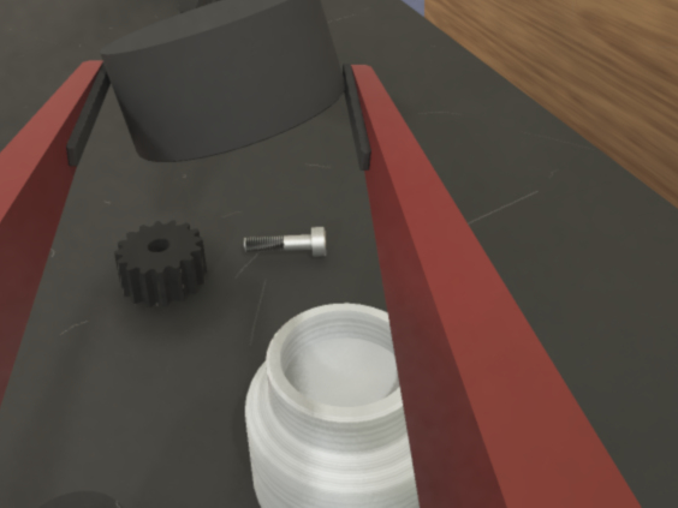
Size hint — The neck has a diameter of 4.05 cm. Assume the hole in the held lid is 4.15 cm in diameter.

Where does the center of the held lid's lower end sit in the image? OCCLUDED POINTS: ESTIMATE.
[241, 115]

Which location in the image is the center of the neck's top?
[344, 354]

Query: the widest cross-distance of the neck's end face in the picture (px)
153

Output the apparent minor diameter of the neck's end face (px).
113

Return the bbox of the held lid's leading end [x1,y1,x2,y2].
[137, 76, 346, 163]

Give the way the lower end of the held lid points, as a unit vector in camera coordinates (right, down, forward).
[0.30, 0.93, 0.21]

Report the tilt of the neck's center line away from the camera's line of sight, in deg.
46

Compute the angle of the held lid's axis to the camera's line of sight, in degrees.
76

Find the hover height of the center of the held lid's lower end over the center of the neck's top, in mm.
73.7

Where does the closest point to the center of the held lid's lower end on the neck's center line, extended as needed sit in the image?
[331, 92]

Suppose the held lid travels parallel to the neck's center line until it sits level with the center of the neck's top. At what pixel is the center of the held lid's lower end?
[269, 384]

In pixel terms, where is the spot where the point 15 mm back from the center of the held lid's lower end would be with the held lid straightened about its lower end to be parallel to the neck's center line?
[233, 48]

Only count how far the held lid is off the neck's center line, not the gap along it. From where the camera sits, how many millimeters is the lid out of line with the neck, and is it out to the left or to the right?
19.4 mm, to the left

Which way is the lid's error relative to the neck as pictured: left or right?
Left

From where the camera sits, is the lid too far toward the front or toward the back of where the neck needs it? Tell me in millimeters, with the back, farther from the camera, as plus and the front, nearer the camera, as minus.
-8.2 mm

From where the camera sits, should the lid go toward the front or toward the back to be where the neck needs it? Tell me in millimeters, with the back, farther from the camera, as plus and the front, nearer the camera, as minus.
+8.2 mm

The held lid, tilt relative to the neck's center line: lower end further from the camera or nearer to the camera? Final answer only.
Nearer

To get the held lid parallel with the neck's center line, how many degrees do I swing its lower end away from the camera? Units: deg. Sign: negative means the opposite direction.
10

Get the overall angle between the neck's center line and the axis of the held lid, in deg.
16
